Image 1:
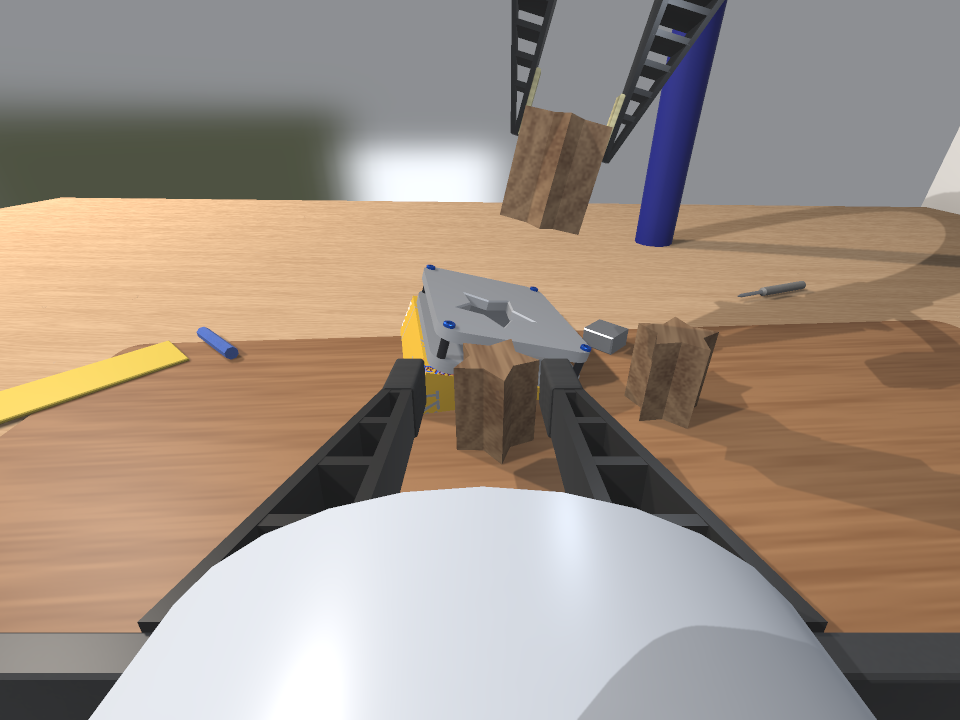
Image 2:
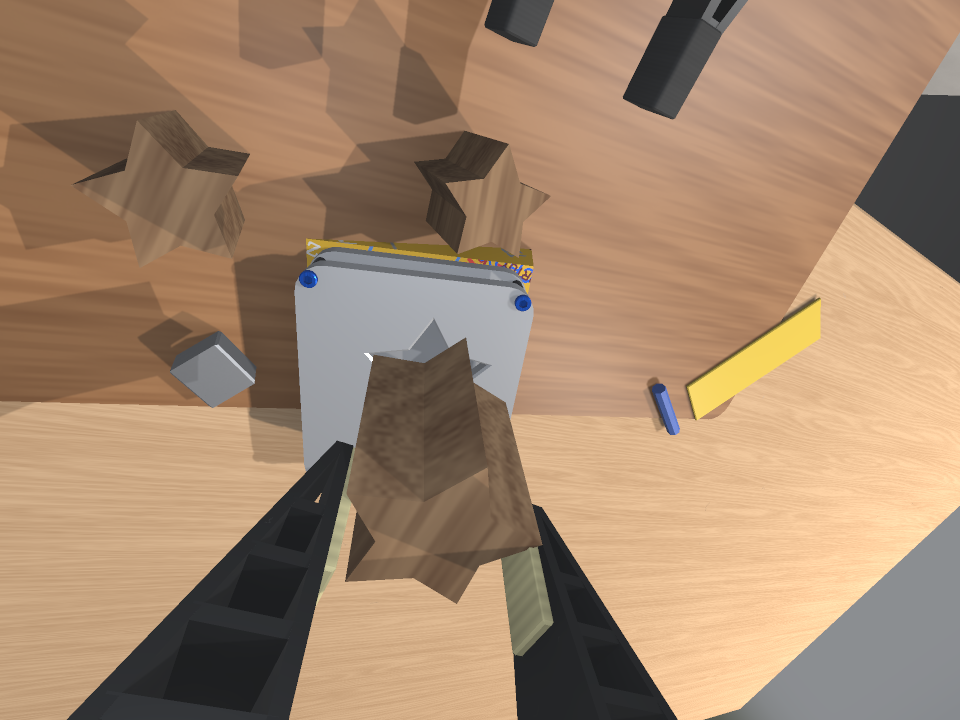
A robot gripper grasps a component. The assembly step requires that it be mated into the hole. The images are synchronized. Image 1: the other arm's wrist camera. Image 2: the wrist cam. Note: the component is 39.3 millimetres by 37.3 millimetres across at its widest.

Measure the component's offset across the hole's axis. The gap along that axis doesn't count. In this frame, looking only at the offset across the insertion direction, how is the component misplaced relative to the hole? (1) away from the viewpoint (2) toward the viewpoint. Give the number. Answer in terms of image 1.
2

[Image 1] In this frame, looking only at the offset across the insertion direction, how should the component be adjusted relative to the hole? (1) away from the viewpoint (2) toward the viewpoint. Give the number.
1

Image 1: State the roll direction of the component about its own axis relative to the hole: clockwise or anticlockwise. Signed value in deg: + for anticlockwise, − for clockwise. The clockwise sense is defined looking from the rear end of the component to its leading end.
-19

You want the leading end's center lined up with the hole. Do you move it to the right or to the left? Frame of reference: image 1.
left

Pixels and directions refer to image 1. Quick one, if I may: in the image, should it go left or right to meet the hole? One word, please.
left

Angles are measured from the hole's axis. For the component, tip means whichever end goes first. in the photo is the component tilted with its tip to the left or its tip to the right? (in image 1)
right
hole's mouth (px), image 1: (493, 309)
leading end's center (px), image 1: (538, 223)
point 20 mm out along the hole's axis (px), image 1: (503, 278)
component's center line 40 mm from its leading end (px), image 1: (563, 134)
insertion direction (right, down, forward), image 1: [-0.27, 0.86, 0.43]
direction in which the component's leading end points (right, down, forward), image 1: [-0.23, 0.88, 0.43]
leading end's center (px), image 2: (433, 397)
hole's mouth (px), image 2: (427, 376)
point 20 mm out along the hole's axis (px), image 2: (425, 404)
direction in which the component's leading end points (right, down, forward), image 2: [-0.09, -0.51, 0.85]
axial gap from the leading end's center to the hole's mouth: 59.4 mm
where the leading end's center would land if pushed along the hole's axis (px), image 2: (436, 311)
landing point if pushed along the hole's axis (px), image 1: (504, 330)

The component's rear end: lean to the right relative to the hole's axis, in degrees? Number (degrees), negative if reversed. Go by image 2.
+2

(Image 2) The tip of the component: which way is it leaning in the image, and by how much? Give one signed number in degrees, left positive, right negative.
2°
